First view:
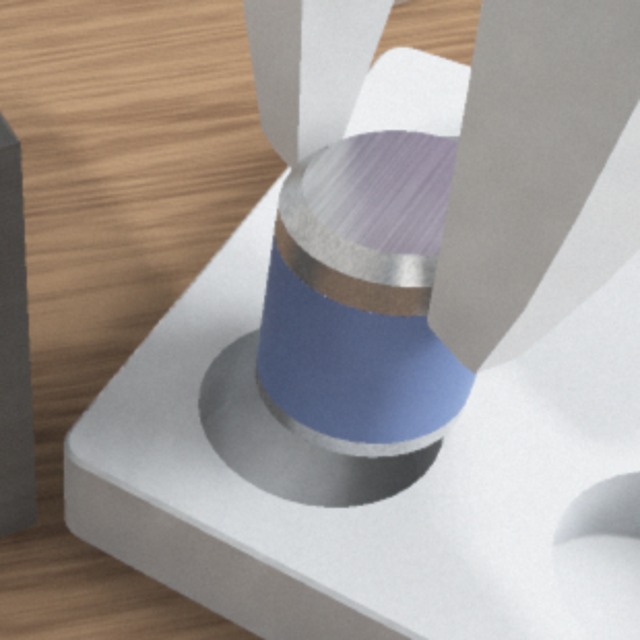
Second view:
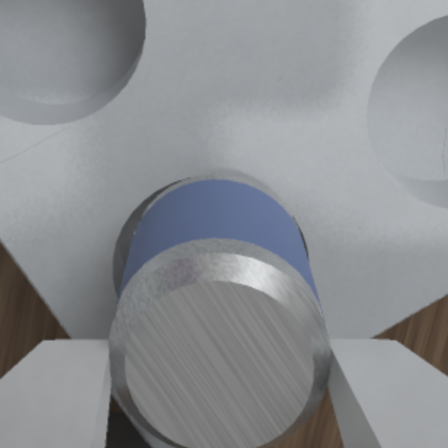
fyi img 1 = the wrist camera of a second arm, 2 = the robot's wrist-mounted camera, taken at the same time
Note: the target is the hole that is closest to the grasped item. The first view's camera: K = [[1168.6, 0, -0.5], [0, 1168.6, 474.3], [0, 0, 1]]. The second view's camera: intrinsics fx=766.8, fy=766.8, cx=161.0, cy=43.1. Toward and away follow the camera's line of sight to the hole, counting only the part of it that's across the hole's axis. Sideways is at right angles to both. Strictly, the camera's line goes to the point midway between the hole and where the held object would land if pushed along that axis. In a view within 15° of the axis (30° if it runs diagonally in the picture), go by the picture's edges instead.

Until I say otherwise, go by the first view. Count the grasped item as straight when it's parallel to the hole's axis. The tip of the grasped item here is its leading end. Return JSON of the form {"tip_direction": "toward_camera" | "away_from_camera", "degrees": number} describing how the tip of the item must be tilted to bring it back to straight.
{"tip_direction": "away_from_camera", "degrees": 2}
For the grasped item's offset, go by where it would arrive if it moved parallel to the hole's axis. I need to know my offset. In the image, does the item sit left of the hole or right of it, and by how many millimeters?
Right of it, 3.3 mm
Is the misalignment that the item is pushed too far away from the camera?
Yes
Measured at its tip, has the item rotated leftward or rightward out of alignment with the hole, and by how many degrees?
Rightward, 2°
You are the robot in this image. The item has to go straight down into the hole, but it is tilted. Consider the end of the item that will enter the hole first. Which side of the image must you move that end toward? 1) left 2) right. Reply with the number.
1
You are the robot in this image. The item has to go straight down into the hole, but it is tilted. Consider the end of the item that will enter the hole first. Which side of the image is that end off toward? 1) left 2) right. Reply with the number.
2
